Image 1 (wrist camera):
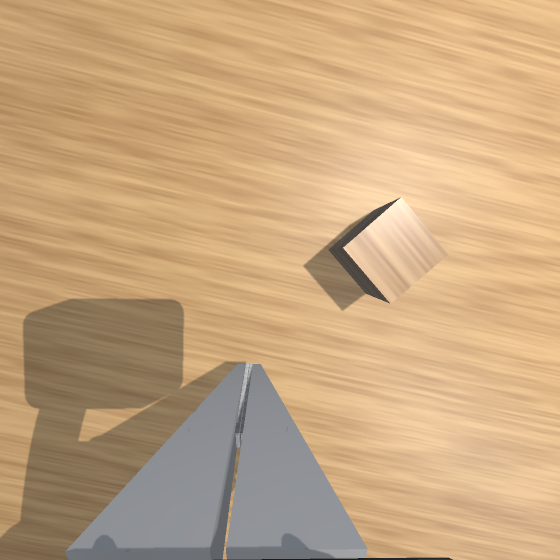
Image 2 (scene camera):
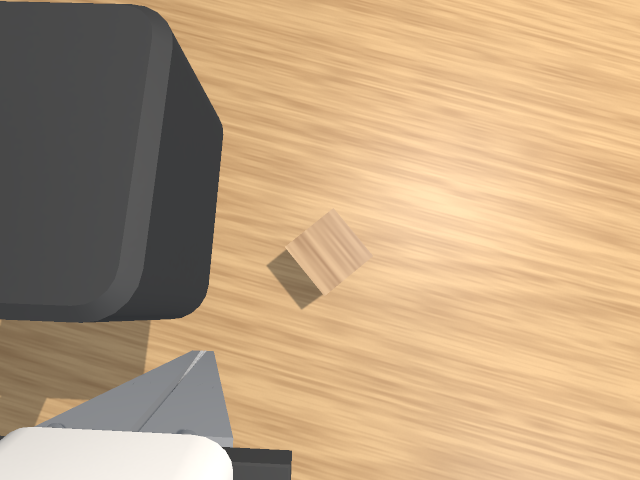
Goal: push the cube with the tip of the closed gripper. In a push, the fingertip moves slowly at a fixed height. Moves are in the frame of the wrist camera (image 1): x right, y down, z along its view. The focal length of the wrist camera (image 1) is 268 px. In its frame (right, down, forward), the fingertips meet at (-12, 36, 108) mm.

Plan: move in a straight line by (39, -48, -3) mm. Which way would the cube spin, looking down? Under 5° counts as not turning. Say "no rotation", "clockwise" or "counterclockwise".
clockwise
